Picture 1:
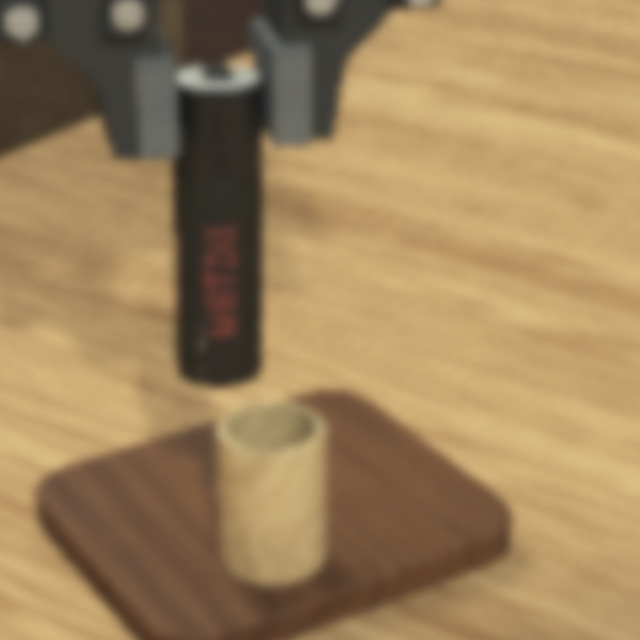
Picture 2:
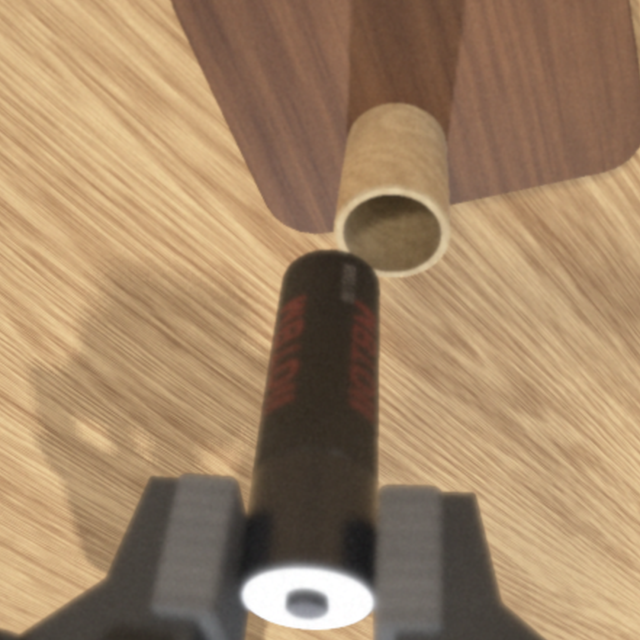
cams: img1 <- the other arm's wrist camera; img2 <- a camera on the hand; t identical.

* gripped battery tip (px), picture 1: (219, 370)
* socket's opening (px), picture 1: (270, 426)
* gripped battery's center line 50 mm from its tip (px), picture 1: (217, 76)
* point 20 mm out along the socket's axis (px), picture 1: (268, 322)
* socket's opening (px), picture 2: (392, 234)
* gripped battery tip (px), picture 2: (330, 286)
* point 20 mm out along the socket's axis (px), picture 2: (387, 323)
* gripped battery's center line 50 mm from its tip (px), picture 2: (307, 601)
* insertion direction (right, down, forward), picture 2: [0.01, -0.68, 0.73]
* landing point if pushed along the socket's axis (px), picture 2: (337, 235)
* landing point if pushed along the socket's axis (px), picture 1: (221, 434)

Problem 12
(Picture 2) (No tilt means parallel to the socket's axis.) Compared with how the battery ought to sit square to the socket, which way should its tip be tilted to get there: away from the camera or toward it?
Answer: Toward it

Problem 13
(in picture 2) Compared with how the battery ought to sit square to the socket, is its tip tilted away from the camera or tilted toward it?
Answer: Away from the camera

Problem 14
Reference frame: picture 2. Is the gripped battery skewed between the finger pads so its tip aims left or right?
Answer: left

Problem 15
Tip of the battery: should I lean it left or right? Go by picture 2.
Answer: Right.

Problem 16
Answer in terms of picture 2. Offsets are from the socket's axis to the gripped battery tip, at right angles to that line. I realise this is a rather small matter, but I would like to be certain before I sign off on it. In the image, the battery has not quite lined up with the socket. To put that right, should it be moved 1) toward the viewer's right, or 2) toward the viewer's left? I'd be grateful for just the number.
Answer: 1

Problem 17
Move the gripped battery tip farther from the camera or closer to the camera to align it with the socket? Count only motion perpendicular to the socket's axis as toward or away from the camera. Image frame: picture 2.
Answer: closer

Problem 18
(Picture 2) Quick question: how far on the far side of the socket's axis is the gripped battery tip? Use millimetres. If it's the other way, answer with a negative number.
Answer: 1.1

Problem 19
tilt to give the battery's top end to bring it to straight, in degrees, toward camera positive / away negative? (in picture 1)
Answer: +2°

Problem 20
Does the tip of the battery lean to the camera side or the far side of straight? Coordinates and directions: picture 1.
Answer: It leans to the camera side, by 2°.
